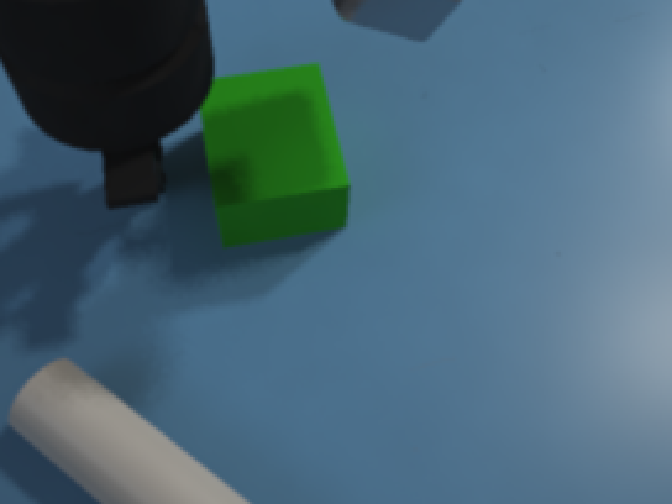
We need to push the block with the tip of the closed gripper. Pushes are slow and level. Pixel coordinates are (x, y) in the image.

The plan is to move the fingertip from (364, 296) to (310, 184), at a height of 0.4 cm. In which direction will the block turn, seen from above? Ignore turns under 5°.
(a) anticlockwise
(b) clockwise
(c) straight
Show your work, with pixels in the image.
In the image, it goes mostly up.
The center of mass is at (271, 154). Projected to the push's height, it's at (272, 171).
The push's line passes right of the center of mass.
Pushing up, right of the center of mass, turns it counterclockwise.
Answer: a
